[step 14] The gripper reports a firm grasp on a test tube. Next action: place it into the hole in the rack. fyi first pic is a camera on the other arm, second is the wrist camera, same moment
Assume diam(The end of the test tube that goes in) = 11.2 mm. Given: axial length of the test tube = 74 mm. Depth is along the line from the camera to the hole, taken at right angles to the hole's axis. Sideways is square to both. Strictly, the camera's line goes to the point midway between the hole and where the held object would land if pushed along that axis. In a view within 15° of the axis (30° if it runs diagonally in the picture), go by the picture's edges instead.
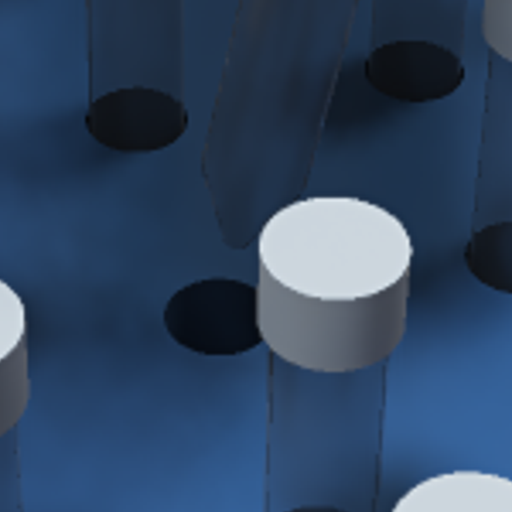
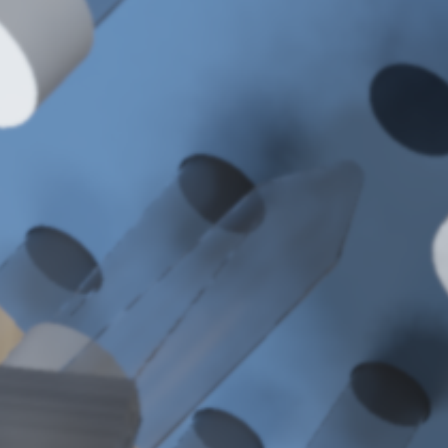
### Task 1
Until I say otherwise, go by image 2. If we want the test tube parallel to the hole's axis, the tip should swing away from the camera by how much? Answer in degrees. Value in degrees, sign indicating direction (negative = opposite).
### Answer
7
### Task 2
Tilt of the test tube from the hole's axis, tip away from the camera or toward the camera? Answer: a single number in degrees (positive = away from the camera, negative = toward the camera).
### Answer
-7
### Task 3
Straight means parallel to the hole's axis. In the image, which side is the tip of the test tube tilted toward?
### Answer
Right
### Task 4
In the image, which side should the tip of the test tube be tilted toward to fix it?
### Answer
Left
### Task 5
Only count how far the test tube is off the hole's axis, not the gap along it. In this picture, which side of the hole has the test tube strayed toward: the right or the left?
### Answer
It has strayed toward the left.
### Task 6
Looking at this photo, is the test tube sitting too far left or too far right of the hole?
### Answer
It's sitting too far left.
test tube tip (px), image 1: (236, 239)
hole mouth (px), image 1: (219, 316)
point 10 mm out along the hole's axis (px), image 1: (220, 248)
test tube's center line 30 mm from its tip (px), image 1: (293, 22)
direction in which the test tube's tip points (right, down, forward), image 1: [-0.19, 0.71, 0.68]
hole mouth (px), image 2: (418, 111)
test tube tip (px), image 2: (354, 170)
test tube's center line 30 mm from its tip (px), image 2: (168, 351)
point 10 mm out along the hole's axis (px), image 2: (379, 165)
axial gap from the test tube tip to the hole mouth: 12.1 mm
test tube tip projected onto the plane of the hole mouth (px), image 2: (403, 104)
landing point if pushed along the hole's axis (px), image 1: (234, 322)
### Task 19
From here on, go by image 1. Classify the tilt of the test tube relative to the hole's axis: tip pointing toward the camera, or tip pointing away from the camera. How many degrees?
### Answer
away, 1 degree
